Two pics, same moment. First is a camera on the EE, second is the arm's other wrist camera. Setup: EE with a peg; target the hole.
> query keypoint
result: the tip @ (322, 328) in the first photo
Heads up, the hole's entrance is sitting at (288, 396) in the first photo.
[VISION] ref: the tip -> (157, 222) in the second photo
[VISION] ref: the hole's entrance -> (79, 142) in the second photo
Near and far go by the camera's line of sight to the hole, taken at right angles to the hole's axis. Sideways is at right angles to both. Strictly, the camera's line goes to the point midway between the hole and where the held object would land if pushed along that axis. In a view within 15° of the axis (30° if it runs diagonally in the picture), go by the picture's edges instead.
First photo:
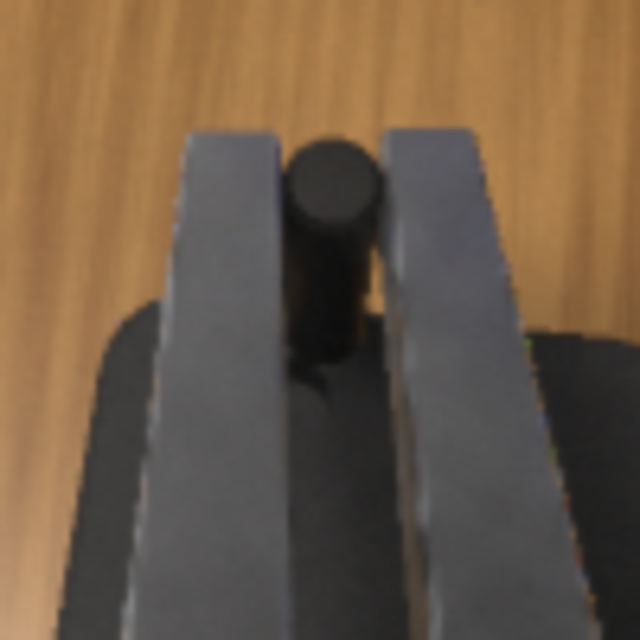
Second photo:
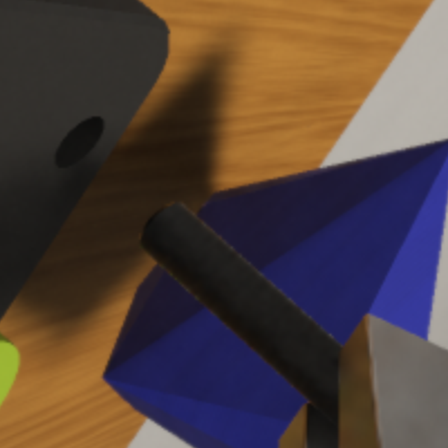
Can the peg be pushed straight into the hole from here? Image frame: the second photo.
Not yet. Move the peg 0.8 mm up in the image and 4.0 mm closer to the camera. Then push it straight in.
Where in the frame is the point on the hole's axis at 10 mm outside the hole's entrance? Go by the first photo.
(288, 369)
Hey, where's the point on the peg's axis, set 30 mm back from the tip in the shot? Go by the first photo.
(330, 211)
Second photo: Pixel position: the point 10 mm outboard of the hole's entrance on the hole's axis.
(143, 199)
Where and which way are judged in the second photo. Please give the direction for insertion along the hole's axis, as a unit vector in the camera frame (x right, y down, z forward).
[-0.74, -0.60, 0.29]
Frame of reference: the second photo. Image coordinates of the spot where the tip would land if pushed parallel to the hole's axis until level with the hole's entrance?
(86, 157)
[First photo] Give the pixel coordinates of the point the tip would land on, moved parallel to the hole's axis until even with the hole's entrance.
(320, 362)
